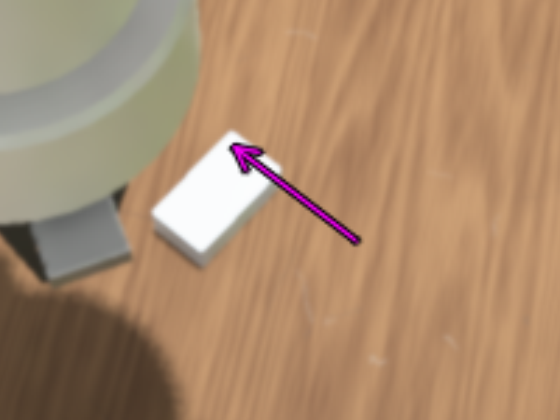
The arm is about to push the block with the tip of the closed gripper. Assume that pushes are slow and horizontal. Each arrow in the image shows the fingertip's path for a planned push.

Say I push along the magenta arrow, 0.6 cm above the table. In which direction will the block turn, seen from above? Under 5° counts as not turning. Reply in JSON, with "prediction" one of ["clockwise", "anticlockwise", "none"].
{"prediction": "anticlockwise"}
